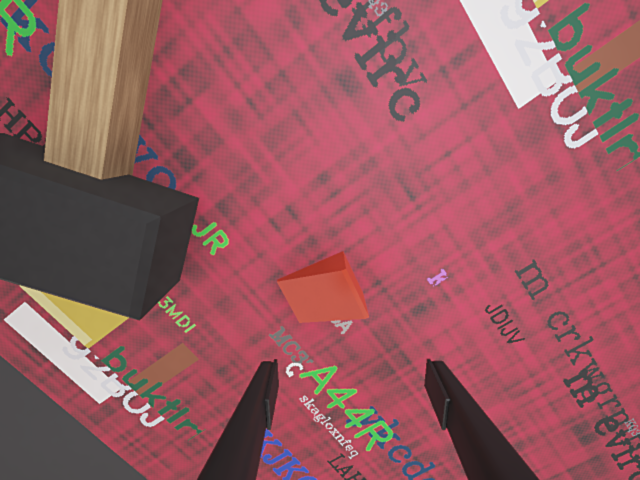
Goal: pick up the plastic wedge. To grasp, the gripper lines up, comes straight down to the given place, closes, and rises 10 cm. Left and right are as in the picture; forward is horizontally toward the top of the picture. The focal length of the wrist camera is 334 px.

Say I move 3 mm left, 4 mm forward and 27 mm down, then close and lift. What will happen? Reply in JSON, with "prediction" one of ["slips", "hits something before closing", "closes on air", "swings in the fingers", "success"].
{"prediction": "slips"}

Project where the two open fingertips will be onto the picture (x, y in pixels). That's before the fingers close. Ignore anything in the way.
(278, 327) and (402, 327)

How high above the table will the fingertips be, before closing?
9 mm

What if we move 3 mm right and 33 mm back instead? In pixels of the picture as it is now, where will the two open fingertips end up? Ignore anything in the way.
(288, 435) and (425, 436)
